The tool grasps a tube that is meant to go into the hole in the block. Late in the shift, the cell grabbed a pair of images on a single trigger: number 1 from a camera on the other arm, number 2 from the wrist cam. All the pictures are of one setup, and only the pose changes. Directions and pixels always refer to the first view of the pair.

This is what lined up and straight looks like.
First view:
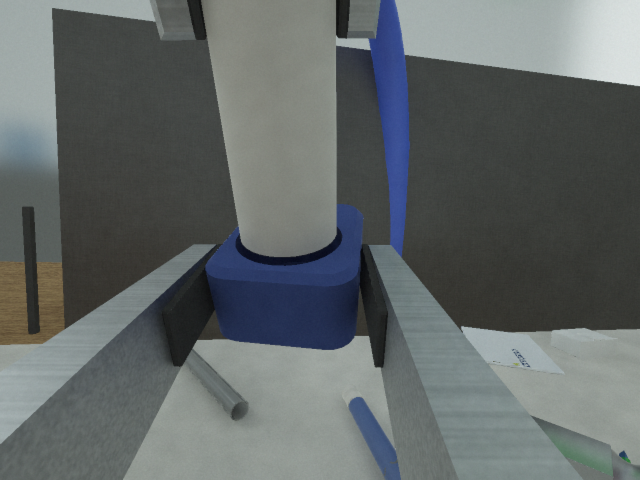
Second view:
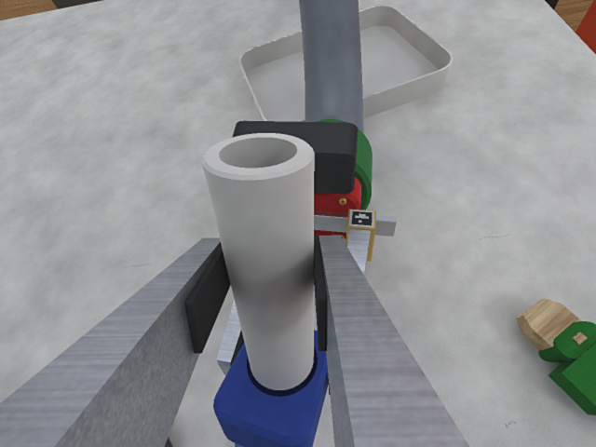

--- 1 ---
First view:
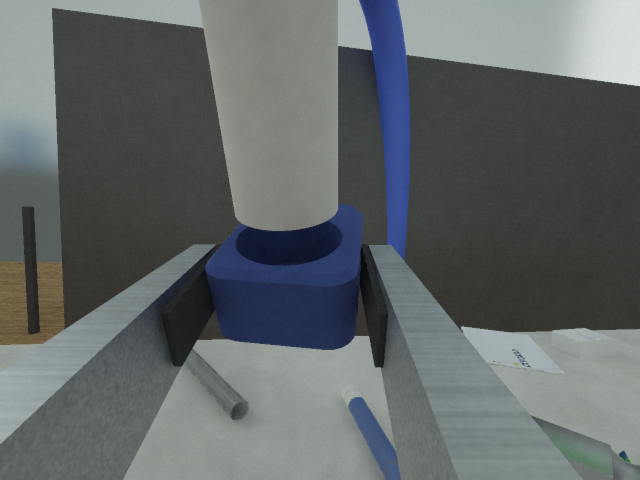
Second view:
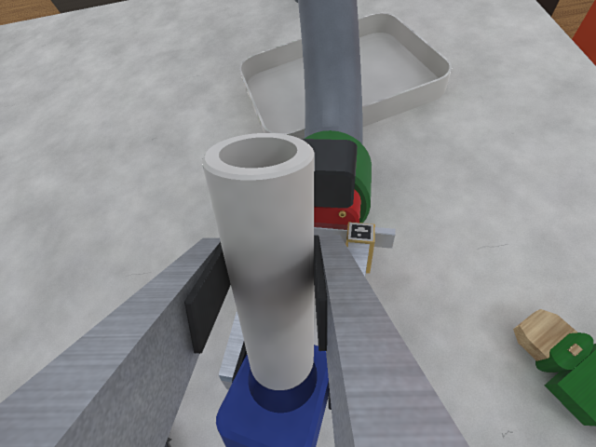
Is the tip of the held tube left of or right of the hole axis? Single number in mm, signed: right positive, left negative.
0.0
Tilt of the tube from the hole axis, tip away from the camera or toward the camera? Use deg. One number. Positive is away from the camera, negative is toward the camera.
0

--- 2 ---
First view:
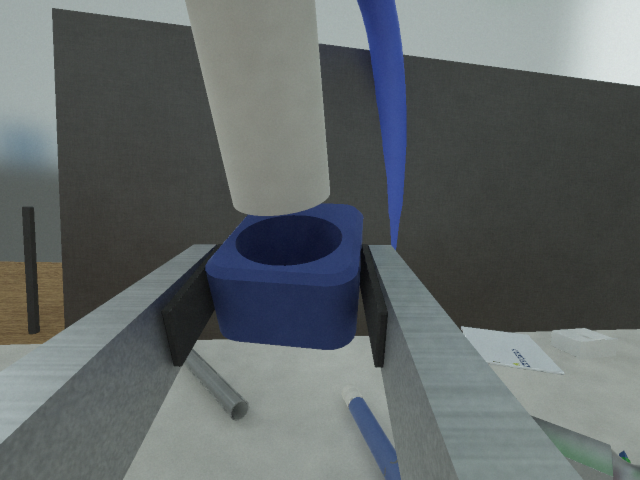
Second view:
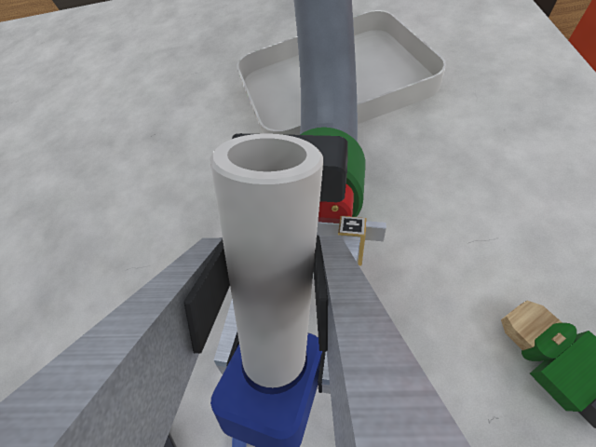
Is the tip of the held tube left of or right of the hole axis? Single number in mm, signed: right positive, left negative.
-1.1
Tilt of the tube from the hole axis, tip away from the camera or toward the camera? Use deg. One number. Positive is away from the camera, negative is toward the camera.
-1

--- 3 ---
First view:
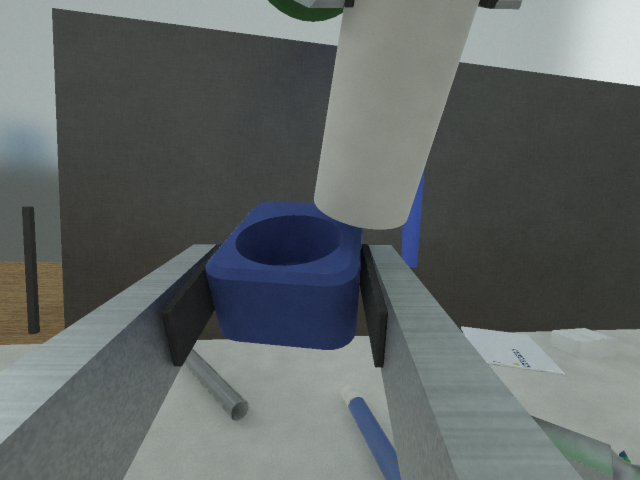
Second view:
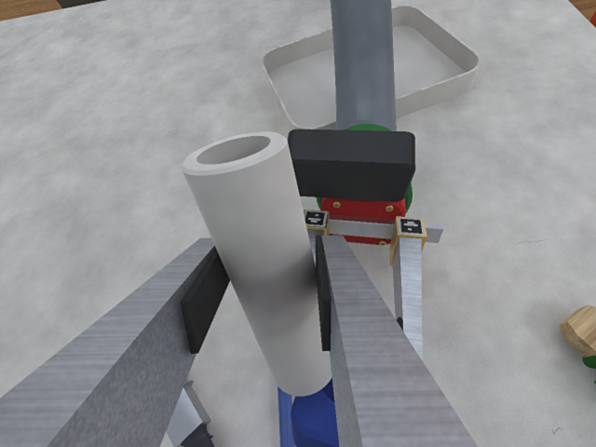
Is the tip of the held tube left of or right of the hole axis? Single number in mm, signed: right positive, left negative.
20.5
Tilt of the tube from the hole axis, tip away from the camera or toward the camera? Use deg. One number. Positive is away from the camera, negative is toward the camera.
2

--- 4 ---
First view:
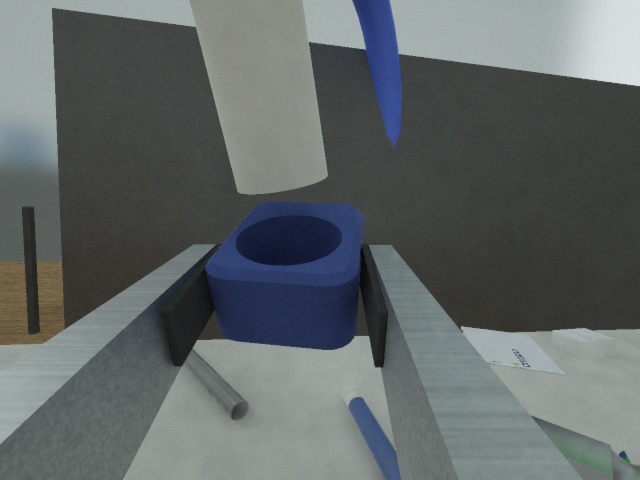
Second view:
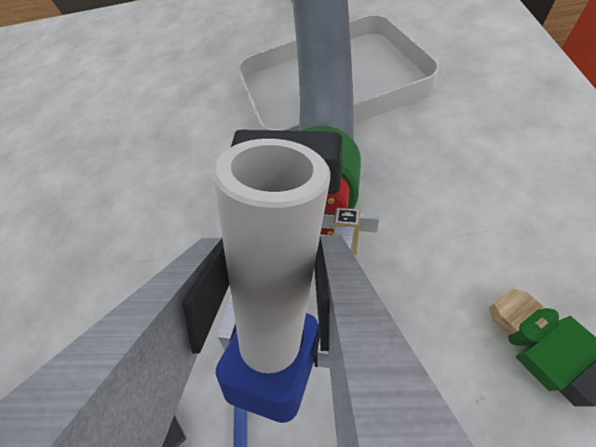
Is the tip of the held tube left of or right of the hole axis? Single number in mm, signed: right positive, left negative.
-0.5
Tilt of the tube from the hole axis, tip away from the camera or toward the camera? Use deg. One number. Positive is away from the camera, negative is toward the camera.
-8
